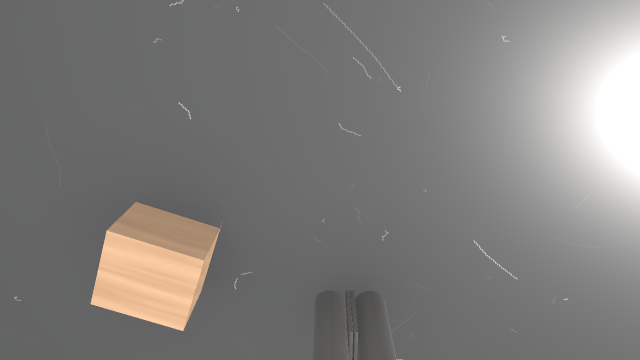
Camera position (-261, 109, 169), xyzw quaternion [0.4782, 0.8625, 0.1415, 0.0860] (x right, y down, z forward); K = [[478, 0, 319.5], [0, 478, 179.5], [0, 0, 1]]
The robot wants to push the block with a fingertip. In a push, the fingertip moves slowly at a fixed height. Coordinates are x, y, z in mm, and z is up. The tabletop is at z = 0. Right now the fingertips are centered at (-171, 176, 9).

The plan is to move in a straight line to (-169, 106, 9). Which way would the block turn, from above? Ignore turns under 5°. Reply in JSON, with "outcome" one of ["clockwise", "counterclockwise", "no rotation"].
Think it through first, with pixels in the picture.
The push goes from (349, 316) to (189, 234).
In the picture, it goes mostly left.
The center of mass is at (158, 264). Projected to the push's height, it's at (162, 259).
The push's line passes above the center of mass.
Pushing left, above the center of mass, turns it counterclockwise.
Answer: {"outcome": "counterclockwise"}

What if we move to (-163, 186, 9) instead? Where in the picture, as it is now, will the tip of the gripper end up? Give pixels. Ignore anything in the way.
(359, 341)
